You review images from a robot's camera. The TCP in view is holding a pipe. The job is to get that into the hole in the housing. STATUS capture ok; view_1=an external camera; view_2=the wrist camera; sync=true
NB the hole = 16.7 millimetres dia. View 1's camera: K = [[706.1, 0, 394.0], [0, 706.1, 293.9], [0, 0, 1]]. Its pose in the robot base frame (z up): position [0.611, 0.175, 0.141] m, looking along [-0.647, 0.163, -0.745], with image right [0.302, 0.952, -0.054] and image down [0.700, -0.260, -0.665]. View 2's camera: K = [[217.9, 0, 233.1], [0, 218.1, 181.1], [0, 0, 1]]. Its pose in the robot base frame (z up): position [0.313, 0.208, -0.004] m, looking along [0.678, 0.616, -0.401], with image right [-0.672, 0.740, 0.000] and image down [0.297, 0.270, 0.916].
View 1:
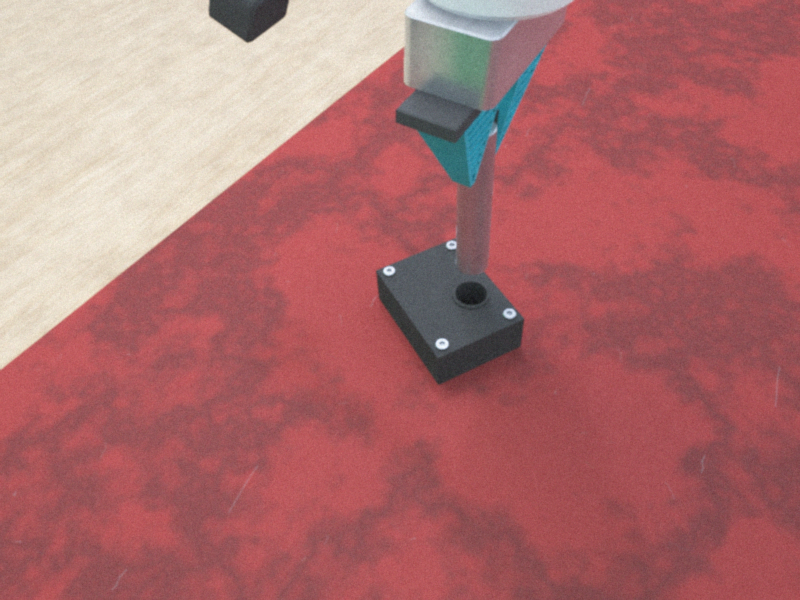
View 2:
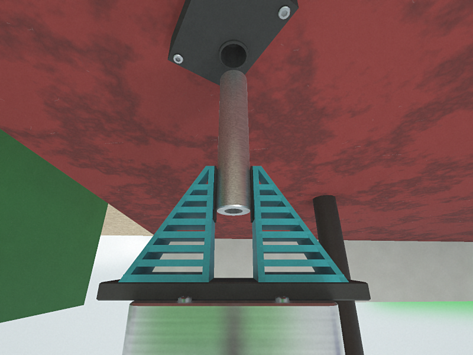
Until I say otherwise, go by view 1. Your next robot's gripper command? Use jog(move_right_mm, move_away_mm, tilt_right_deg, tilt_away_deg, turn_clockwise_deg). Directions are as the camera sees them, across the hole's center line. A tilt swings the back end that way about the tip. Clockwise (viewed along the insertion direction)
jog(0.1, -0.1, 0, 0, 0)
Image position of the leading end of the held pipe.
(472, 263)
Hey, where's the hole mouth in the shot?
(471, 293)
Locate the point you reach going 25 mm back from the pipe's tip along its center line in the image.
(473, 226)
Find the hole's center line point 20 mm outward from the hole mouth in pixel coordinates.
(472, 266)
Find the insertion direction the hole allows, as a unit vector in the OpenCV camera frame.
[0.05, 0.67, 0.74]
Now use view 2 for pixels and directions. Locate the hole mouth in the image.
(233, 56)
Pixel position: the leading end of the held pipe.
(233, 81)
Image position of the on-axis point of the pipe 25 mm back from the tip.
(233, 114)
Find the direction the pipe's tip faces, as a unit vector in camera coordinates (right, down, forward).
[0.00, -0.92, 0.40]
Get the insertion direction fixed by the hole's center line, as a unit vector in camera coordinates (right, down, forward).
[0.00, -0.92, 0.40]
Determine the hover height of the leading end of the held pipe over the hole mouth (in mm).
22.2
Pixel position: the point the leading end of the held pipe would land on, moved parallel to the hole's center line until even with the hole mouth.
(233, 56)
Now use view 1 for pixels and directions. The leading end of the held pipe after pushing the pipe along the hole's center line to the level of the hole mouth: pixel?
(470, 293)
